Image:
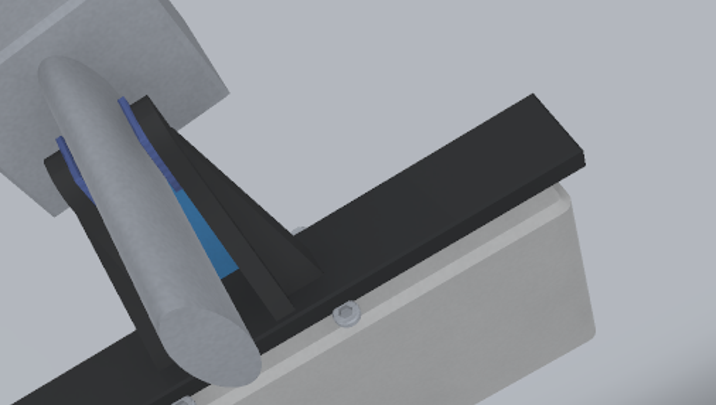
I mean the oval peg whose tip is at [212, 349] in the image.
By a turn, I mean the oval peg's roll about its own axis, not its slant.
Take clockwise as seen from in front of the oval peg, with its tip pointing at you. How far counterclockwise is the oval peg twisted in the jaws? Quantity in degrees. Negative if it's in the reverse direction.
5

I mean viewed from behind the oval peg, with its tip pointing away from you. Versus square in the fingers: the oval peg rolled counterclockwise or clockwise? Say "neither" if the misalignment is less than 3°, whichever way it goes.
clockwise

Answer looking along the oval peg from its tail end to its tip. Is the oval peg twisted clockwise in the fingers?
yes

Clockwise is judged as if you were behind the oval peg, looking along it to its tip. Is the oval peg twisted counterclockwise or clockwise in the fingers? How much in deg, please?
clockwise, 5°
